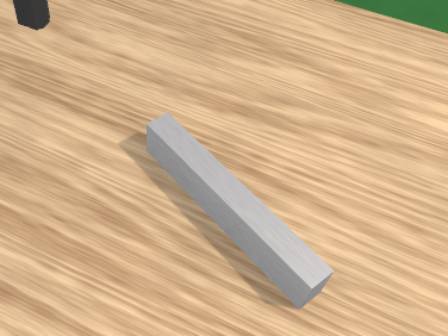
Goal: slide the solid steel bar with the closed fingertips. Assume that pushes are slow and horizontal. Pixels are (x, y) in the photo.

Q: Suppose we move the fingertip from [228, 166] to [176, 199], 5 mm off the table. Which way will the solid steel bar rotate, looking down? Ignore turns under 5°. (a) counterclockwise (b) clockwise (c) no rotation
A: a
